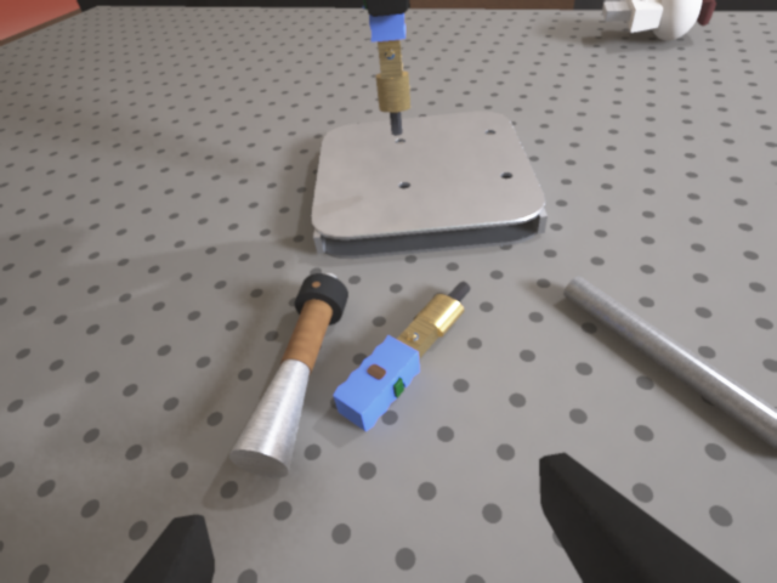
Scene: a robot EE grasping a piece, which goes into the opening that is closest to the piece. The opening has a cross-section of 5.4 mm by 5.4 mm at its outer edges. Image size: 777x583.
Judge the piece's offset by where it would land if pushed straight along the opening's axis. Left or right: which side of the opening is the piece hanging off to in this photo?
left
